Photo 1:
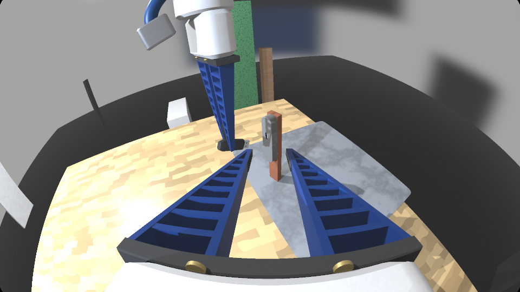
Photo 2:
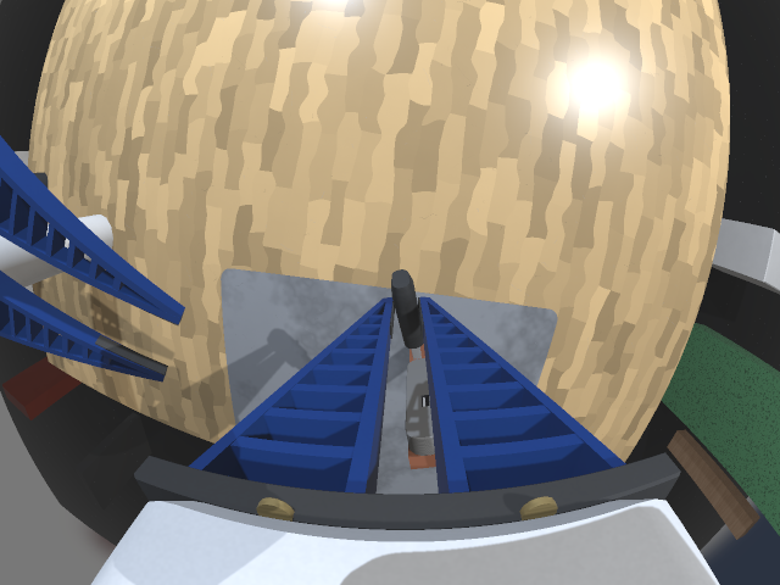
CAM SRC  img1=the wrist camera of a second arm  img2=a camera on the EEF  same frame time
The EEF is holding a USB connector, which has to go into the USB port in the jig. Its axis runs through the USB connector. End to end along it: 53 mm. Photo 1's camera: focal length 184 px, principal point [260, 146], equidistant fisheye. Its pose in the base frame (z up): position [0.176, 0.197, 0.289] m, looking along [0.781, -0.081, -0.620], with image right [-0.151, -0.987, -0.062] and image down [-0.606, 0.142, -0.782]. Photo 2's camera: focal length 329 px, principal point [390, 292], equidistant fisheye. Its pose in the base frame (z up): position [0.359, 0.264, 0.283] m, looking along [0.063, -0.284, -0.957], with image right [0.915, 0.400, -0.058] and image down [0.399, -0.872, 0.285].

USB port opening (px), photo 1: [266, 135]
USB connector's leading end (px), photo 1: [248, 143]
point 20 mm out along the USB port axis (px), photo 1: [257, 141]
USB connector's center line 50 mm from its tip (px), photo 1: [220, 145]
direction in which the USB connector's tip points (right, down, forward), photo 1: [0.68, -0.05, 0.73]
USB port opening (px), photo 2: [425, 400]
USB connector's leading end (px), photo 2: [416, 350]
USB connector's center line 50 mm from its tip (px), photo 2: [401, 282]
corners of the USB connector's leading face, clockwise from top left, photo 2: [411, 342], [419, 340], [421, 358], [413, 359]
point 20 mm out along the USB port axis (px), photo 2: [420, 373]
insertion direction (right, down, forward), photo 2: [0.18, 0.95, 0.27]
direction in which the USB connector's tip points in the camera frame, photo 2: [0.19, 0.71, 0.67]
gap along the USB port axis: 38.3 mm
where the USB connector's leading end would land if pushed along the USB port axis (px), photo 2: [425, 405]
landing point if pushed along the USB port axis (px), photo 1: [266, 133]
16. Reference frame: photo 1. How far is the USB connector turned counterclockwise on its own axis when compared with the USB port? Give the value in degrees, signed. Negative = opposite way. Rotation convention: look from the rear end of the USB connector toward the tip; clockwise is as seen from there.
1
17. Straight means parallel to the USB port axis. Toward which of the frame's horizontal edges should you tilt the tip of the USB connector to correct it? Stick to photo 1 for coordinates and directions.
Toward the top edge
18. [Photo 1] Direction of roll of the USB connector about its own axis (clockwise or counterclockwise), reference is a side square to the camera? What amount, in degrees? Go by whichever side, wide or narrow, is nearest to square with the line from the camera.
Hard to tell from this view: probably between 76° clockwise and 18° clockwise. I'd look again from closer, or from another side.
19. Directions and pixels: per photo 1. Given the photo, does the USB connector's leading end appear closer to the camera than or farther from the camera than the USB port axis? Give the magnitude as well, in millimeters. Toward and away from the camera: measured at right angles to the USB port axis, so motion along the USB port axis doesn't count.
closer, 3.8 mm
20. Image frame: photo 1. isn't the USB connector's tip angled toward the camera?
no
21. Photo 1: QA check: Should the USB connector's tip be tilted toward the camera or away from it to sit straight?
The tip should be tilted 19° toward the camera.
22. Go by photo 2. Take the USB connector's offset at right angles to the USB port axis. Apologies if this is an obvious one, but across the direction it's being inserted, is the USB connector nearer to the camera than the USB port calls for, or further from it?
nearer
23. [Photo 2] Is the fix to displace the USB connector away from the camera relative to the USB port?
Yes
